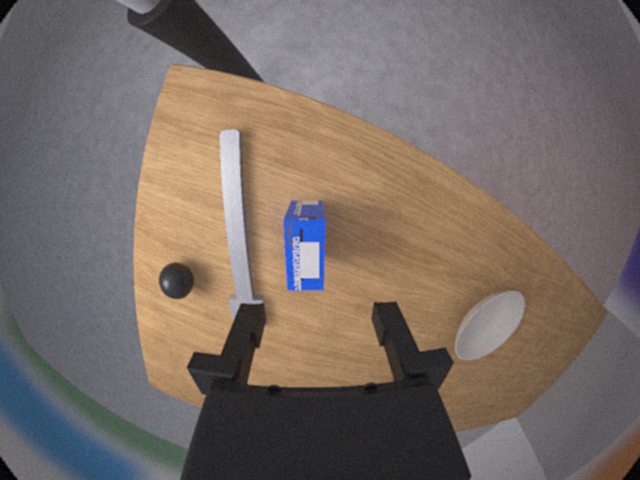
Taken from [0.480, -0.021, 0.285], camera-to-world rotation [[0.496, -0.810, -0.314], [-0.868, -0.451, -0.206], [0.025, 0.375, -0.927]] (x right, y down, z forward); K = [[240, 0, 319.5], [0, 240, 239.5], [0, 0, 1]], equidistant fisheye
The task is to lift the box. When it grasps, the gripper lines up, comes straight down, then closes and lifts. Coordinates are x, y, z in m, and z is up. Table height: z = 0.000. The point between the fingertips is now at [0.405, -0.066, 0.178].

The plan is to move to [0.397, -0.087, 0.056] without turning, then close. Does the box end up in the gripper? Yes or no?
No
